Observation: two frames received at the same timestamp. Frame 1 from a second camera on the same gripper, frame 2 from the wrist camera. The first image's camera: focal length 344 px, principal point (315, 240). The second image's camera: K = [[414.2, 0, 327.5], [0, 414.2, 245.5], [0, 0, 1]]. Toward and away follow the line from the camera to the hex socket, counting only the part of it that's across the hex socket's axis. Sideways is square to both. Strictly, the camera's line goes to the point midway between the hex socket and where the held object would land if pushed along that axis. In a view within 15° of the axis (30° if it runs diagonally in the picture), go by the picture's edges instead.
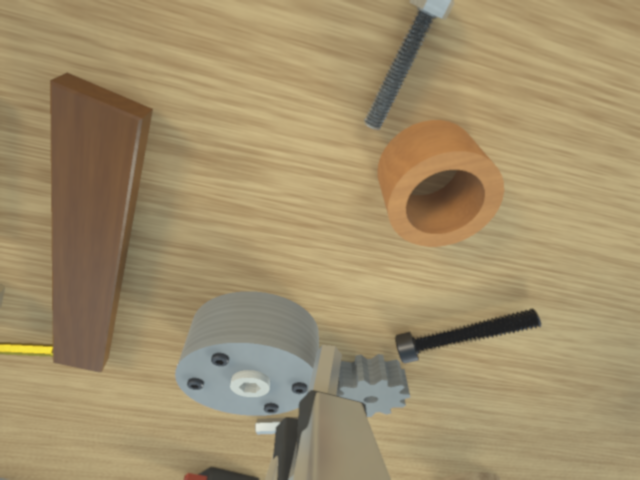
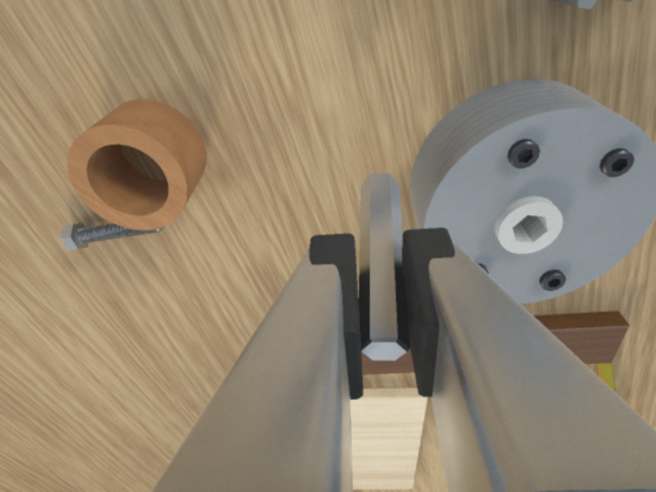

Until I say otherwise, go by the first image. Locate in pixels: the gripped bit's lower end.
(329, 352)

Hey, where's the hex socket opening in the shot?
(249, 387)

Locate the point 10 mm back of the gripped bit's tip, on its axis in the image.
(324, 377)

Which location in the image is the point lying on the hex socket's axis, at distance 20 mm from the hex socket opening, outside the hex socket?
(241, 445)

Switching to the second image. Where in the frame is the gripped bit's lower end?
(379, 184)

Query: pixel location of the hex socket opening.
(530, 229)

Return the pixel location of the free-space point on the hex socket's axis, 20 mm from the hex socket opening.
(568, 284)

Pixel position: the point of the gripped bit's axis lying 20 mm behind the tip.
(381, 254)

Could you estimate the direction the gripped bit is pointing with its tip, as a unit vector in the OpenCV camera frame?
[0.07, -0.76, 0.65]

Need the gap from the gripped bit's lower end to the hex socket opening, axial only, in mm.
1.0

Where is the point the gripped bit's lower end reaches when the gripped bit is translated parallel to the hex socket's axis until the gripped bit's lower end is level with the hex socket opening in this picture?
(379, 182)

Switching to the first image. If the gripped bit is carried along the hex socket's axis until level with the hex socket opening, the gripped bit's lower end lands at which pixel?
(329, 349)

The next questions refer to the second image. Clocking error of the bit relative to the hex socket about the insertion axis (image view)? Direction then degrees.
CCW 11 deg

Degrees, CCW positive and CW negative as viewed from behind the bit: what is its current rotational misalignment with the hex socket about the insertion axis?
11°

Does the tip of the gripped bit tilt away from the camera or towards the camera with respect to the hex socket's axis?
towards

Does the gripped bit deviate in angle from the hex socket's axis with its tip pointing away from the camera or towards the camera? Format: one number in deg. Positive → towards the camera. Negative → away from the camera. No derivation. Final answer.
10

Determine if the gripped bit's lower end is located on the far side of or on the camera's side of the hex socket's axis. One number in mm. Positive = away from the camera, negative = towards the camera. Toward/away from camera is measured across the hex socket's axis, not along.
-29.6

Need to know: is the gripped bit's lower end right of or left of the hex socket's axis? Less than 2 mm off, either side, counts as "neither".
left

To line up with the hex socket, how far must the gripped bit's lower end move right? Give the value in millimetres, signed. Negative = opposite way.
25.6

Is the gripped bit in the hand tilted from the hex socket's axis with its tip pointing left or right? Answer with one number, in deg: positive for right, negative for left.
10

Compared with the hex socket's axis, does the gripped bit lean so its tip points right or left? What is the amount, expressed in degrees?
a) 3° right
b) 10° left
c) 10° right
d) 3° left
c
